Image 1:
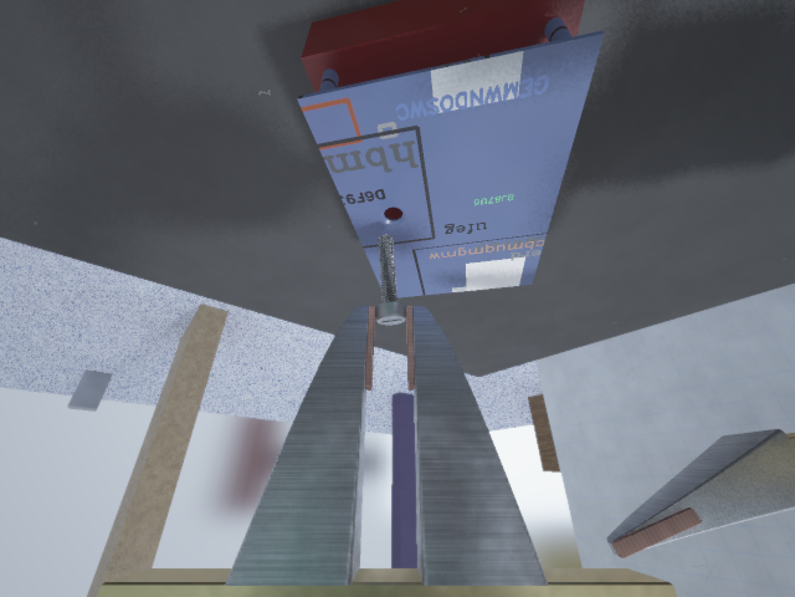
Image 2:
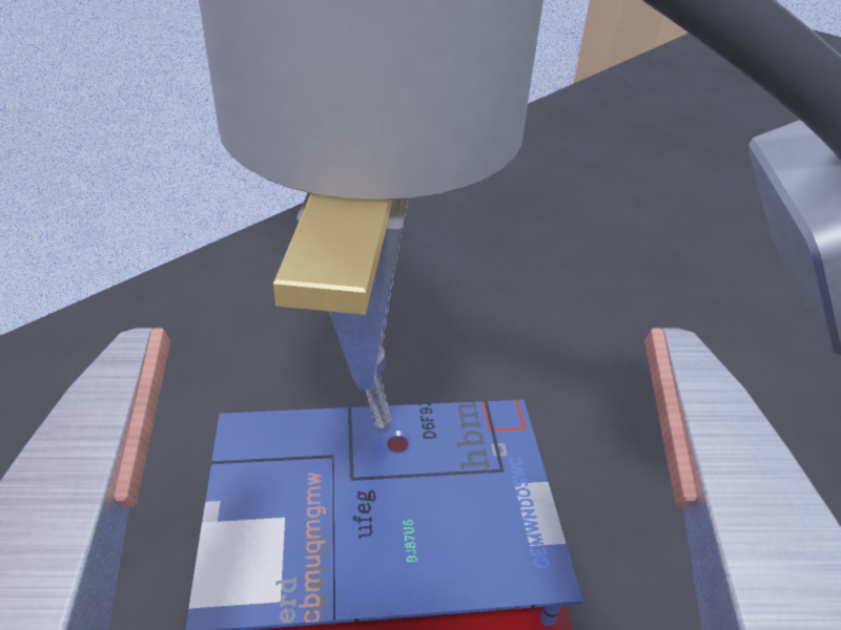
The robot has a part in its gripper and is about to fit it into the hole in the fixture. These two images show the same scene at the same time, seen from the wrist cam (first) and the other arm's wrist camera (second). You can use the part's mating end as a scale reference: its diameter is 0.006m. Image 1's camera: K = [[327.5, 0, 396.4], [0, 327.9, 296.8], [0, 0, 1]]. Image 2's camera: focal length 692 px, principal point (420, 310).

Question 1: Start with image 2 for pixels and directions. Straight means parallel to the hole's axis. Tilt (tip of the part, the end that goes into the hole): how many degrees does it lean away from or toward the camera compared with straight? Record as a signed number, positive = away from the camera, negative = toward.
4°
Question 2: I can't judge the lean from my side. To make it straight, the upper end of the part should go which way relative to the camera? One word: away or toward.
away
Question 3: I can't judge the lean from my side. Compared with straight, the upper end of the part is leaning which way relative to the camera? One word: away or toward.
toward
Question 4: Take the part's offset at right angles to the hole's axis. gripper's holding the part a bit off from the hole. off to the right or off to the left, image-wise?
to the left
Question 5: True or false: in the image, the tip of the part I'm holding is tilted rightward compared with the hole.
True
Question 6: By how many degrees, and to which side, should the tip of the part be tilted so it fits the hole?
9° to the left
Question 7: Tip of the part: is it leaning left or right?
Right.
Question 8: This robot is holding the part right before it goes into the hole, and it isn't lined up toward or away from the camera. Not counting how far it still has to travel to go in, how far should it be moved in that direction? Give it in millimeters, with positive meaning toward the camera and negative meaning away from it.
+3.8 mm
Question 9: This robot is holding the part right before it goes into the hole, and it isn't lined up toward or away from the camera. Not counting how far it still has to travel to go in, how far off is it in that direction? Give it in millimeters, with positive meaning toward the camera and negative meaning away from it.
-3.8 mm
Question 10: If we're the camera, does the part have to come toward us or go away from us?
toward us
